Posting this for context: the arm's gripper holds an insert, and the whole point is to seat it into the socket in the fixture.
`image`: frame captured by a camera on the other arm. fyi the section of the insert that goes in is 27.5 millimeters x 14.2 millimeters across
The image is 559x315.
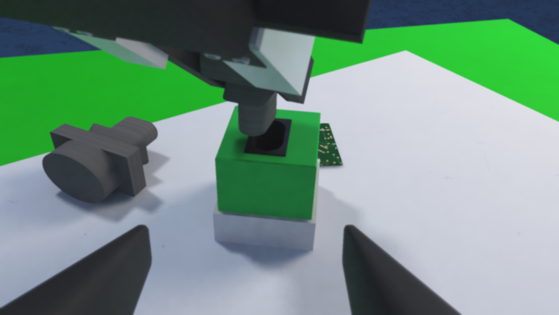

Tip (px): [257, 122]
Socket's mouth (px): [269, 134]
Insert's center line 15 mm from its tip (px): [257, 95]
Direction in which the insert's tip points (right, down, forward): [-0.03, 0.81, 0.59]
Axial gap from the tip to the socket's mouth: 7.0 mm
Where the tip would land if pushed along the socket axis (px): [257, 134]

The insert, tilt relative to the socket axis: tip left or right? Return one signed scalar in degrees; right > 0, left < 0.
0

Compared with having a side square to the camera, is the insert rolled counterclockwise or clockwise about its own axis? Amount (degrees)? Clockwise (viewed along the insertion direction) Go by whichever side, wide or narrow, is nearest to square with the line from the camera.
Clockwise, 21°

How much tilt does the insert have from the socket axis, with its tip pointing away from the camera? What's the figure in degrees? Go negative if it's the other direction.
0

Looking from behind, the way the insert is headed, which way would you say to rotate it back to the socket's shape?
Counterclockwise.
